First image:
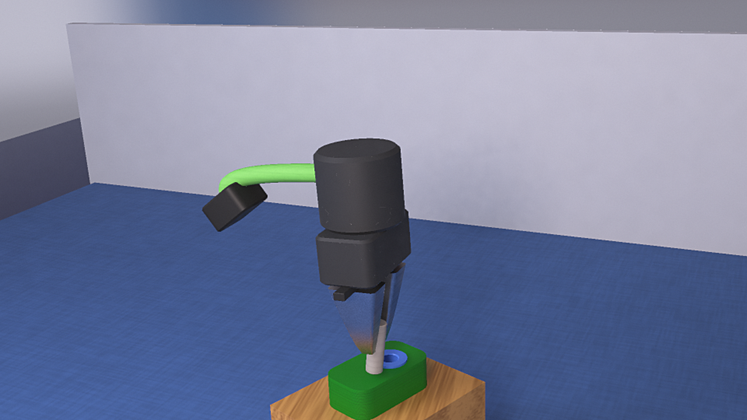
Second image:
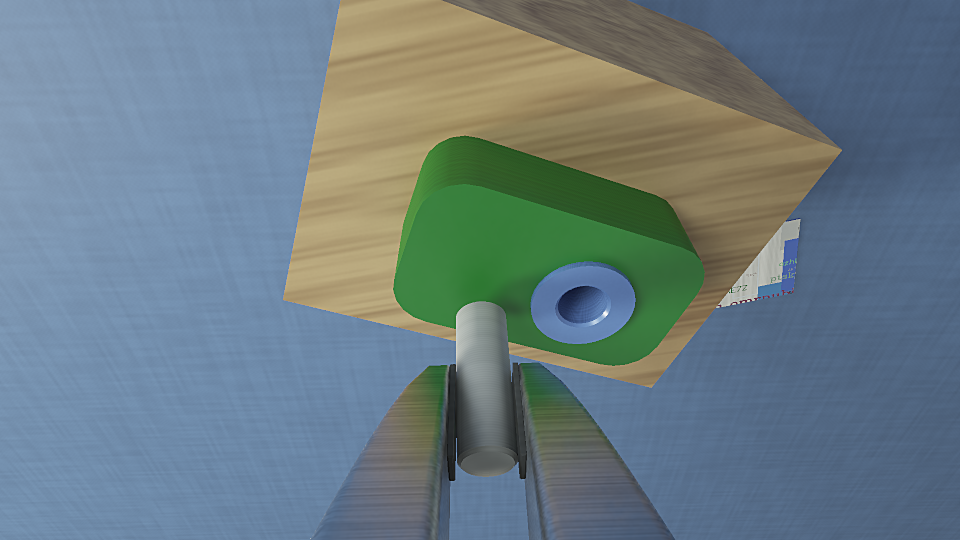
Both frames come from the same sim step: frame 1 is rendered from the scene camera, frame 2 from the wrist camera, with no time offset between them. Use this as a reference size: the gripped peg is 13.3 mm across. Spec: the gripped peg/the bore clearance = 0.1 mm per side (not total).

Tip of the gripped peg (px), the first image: (374, 370)
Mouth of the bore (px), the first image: (389, 357)
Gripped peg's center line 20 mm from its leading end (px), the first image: (376, 347)
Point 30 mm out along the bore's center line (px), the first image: (388, 323)
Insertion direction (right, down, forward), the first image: [0.04, 0.95, 0.32]
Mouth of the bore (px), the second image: (583, 307)
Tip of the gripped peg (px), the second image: (480, 315)
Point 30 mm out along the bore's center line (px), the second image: (603, 394)
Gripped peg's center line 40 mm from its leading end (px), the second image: (487, 456)
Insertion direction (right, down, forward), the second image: [-0.02, -0.61, 0.79]
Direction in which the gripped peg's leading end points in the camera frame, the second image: [-0.04, -0.70, 0.71]
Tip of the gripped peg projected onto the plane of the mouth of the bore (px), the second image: (480, 307)
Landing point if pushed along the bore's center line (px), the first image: (374, 374)
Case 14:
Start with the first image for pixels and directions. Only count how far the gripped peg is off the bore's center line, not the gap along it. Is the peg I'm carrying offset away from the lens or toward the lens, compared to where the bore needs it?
It's offset toward the lens.
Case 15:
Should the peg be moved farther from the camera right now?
Yes
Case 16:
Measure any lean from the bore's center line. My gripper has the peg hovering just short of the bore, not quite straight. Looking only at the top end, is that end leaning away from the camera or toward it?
Toward the camera.
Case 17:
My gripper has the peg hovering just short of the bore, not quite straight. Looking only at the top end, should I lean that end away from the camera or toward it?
Away from the camera.
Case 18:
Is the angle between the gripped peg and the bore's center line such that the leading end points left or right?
Left
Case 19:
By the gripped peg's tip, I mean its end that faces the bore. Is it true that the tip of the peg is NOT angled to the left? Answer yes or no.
no
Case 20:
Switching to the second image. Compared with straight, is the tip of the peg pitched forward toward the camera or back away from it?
The tip is pitched forward toward the camera.
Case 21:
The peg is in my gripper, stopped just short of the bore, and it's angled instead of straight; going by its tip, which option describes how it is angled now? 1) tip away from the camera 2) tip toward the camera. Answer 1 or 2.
2
